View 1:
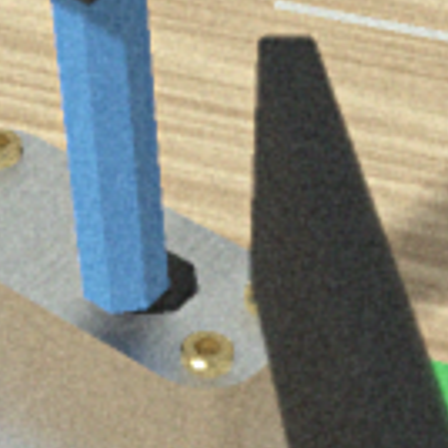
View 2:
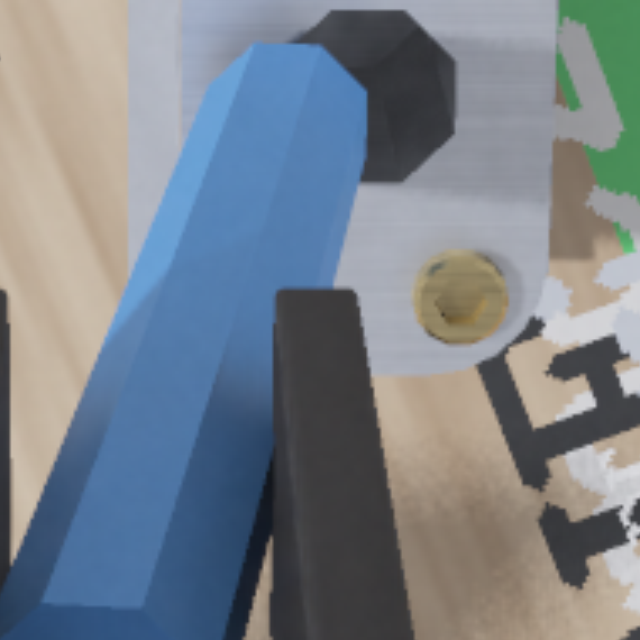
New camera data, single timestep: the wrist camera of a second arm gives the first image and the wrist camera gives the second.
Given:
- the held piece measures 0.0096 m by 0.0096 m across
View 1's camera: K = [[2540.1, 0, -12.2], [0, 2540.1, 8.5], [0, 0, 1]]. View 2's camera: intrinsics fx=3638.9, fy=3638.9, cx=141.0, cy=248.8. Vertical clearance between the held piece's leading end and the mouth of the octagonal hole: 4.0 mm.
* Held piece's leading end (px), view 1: [124, 278]
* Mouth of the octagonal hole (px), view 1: [149, 280]
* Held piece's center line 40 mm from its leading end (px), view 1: [100, 22]
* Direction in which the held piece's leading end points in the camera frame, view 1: [0.10, 0.73, 0.68]
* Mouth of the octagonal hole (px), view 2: [366, 98]
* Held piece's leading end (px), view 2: [287, 120]
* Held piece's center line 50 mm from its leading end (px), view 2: [186, 427]
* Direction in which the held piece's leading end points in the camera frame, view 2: [0.13, -0.33, 0.94]
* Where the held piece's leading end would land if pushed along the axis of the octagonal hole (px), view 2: [284, 101]
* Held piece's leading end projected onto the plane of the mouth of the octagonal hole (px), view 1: [123, 304]
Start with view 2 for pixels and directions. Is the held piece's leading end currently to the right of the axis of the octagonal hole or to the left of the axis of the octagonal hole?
Left
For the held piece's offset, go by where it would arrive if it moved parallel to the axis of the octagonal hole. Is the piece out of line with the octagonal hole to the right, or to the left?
left
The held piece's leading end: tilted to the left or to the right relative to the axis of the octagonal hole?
Right
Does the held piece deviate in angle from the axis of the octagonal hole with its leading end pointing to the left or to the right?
Right
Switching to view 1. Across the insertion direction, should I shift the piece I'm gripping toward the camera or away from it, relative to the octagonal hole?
I should shift it away from the camera.
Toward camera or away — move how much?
4.1 mm away from the camera.
